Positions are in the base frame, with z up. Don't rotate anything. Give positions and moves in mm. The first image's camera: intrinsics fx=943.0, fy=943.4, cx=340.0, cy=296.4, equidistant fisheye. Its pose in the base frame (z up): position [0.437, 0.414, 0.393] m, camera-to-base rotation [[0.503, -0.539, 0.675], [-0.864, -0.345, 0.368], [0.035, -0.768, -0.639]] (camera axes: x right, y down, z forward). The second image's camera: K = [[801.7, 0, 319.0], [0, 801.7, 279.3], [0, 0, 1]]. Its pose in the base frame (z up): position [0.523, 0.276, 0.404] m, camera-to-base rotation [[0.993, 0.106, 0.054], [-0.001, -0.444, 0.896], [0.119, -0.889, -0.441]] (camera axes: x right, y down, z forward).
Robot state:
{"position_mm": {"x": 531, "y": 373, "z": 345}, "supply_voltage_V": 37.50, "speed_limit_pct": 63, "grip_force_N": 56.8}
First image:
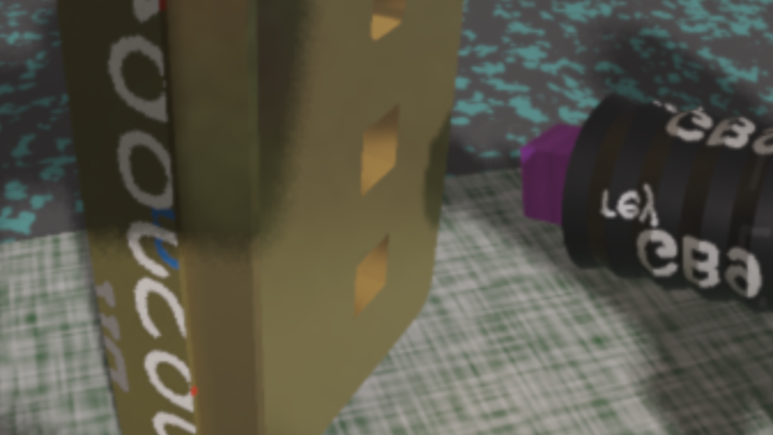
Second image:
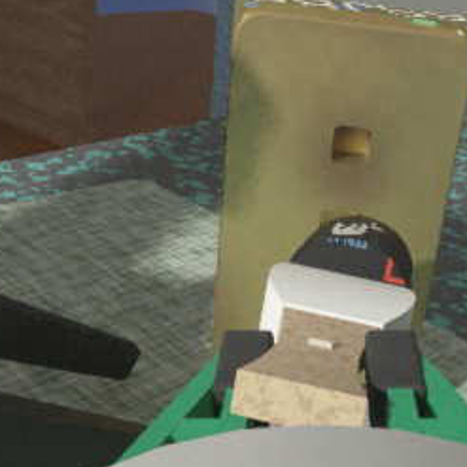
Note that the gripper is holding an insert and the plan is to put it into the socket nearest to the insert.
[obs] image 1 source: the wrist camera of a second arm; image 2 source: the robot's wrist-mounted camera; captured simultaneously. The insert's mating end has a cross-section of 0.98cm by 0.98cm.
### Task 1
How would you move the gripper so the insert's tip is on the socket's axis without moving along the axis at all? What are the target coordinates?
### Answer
{"x": 527, "y": 373, "z": 342}
